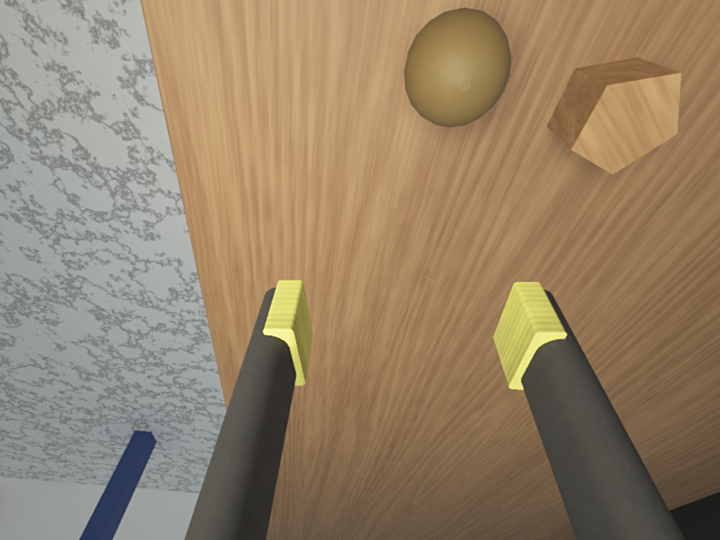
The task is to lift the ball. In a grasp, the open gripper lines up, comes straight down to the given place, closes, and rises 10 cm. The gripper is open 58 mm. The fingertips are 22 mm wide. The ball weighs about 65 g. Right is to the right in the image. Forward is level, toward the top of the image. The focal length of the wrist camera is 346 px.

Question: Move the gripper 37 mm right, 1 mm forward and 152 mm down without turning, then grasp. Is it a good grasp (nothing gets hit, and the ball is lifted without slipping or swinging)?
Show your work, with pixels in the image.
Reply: Open fingertips: (401, 128) and (495, 127)
Their height above the table: 35 mm
Way in: clear.
The fingers overlap it by 17 mm from their tips.
They meet a corner or a slope.
That's too steep for friction to hold.
Answer: No.
